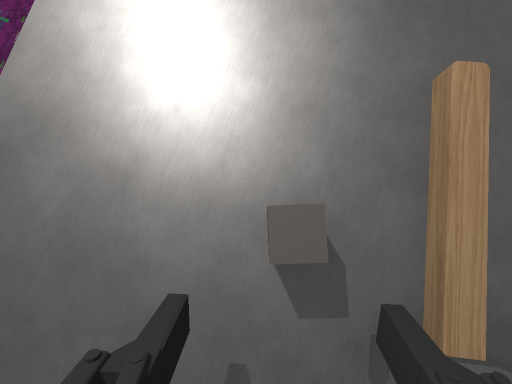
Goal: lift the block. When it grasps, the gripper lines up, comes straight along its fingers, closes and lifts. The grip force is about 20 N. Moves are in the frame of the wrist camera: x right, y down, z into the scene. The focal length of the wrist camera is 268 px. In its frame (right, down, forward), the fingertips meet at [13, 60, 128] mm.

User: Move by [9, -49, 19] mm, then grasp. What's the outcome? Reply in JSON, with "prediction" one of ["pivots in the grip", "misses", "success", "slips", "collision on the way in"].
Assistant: {"prediction": "success"}

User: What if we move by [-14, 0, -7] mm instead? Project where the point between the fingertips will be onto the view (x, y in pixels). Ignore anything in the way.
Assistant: [253, 324]

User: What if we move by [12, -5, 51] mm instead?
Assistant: [293, 274]

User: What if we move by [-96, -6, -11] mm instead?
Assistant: [64, 316]

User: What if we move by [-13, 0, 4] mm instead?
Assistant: [256, 313]

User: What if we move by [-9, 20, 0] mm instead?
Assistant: [263, 359]

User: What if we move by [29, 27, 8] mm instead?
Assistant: [338, 364]

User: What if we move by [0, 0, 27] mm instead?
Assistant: [277, 295]

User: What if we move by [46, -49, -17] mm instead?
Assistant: [397, 218]
